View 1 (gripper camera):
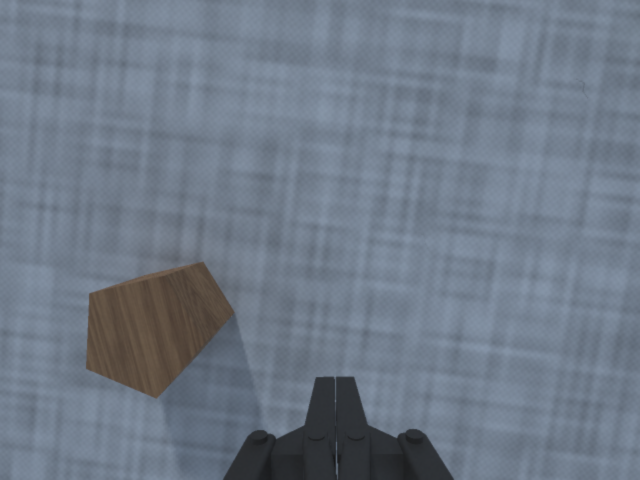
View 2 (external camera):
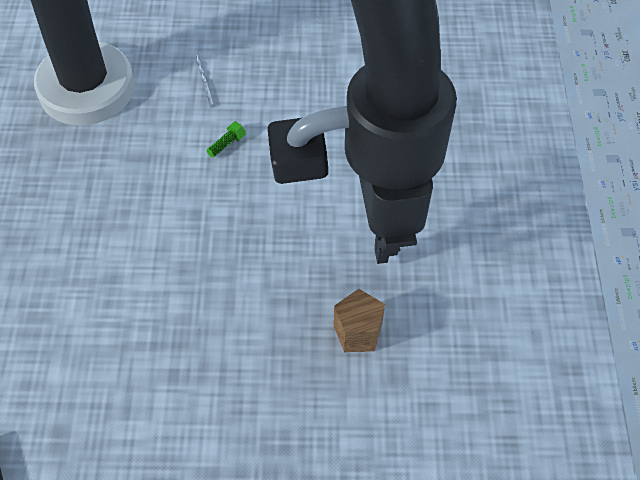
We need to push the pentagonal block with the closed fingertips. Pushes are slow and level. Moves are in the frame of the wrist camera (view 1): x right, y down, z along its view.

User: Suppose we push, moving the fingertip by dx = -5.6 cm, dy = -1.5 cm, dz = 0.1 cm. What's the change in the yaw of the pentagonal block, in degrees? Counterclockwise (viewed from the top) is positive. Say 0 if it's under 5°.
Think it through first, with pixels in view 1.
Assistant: The push goes from (335, 388) to (186, 347).
In view 1, it goes mostly left.
The center of mass is at (165, 320). Projected to the push's height, it's at (171, 315).
The push's line passes below the center of mass.
Pushing left, below the center of mass, turns it clockwise.
Answer: -34

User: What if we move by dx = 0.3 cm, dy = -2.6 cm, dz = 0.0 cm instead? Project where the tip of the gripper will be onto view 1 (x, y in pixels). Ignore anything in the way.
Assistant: (343, 318)
